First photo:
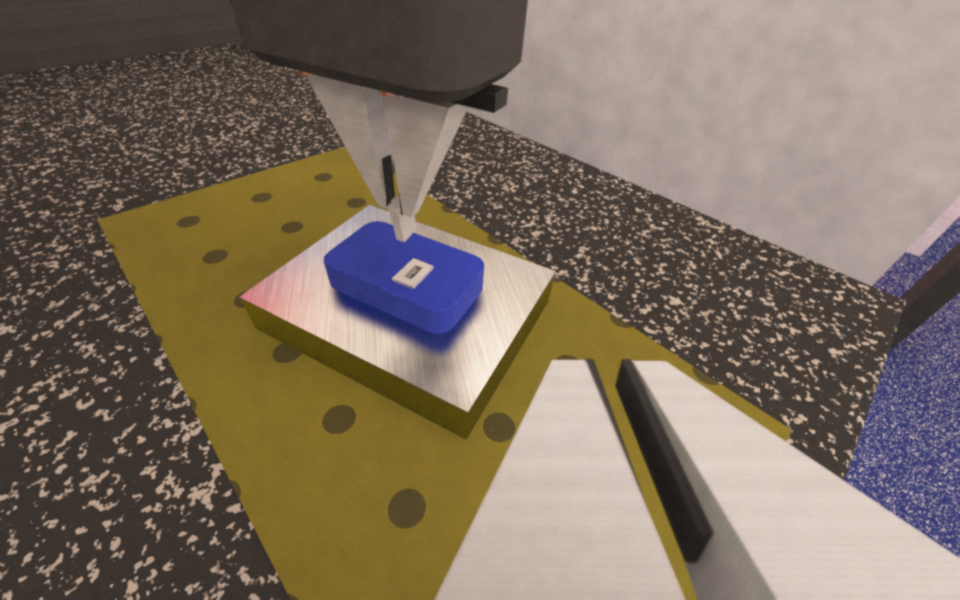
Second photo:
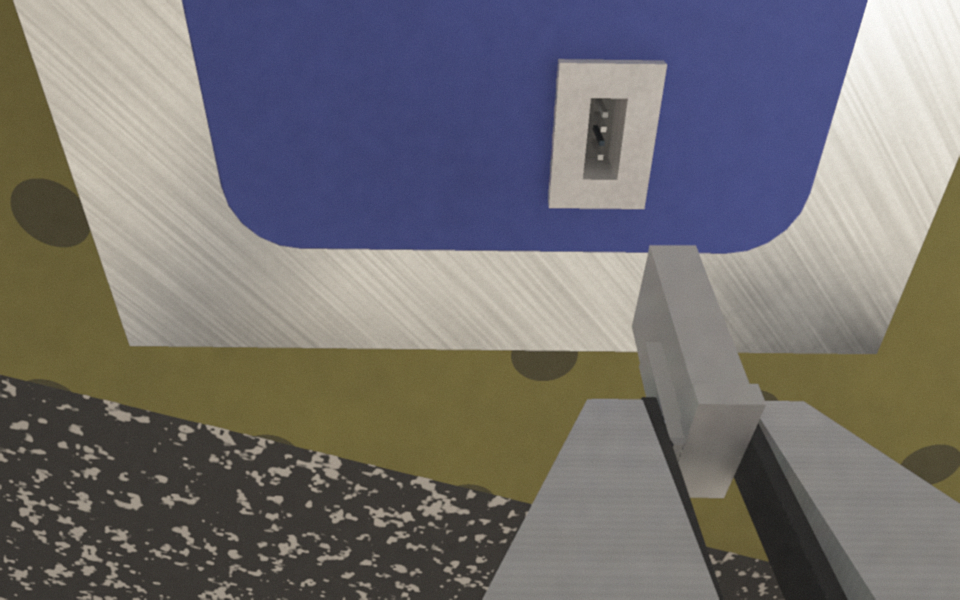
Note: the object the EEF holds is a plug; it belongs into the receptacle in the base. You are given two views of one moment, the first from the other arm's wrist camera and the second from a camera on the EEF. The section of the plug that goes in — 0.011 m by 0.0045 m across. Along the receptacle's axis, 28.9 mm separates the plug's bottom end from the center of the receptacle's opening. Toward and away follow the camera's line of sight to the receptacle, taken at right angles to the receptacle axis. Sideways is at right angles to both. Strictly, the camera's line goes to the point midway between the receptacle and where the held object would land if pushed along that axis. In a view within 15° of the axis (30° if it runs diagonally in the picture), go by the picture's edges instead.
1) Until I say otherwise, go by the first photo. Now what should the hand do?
Tilt the plug's back end 5.2° right and 6.9° to the far side, pivoting on its leading end. Move the plug 1.5 mm right and 5.3 mm to the far side. Then push it straight in.
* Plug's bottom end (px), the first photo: (406, 234)
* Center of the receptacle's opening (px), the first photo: (413, 272)
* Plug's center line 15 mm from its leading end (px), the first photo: (401, 210)
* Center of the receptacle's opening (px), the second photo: (604, 140)
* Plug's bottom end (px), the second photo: (661, 286)
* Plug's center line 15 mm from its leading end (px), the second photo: (695, 399)
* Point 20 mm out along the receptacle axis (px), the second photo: (632, 203)
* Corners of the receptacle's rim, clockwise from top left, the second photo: (590, 97), (628, 98), (617, 180), (582, 179)
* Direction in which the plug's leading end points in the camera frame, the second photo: [0.00, -0.67, 0.75]
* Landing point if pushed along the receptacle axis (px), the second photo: (615, 176)
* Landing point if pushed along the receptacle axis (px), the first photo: (411, 278)
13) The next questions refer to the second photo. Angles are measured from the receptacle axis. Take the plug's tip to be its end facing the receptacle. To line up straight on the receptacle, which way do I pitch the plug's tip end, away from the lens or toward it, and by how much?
Away from the lens, 7.8°
